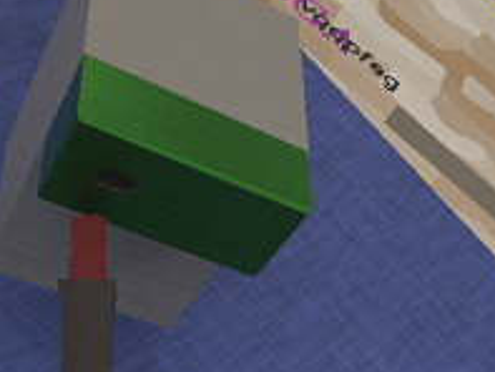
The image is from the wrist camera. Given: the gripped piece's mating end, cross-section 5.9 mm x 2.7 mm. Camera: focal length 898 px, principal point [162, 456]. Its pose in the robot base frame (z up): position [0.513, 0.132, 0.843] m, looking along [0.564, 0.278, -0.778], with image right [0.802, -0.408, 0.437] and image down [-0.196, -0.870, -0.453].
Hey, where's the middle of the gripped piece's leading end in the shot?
[88, 219]

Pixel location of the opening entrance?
[114, 181]

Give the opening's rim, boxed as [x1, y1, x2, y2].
[95, 169, 133, 192]

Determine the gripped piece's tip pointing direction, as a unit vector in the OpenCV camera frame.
[-0.01, -0.97, 0.25]

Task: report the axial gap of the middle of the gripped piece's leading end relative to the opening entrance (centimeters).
0.16 cm

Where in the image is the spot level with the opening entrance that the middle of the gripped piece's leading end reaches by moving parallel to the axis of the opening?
[89, 212]

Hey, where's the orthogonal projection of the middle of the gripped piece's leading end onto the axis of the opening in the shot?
[113, 188]

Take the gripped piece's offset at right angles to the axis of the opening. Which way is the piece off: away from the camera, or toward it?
away

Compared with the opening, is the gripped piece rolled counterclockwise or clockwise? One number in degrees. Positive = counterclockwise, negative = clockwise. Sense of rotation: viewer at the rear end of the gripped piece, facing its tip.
26

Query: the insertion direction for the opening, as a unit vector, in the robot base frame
[0.48, 0.88, 0.00]

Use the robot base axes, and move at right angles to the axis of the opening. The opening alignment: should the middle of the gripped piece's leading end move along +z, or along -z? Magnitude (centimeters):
+z, 0.79 cm

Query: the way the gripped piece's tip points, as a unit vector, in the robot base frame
[0.32, 0.92, 0.24]

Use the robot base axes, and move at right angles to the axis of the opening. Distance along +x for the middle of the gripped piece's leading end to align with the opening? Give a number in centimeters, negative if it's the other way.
0.10

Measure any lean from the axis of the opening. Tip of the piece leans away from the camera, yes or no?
No

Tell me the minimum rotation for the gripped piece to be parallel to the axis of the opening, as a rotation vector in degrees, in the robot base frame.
[-12, 7, -9]

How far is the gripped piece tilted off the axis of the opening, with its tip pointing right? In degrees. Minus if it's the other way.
-4

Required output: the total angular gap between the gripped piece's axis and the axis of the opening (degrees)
17°
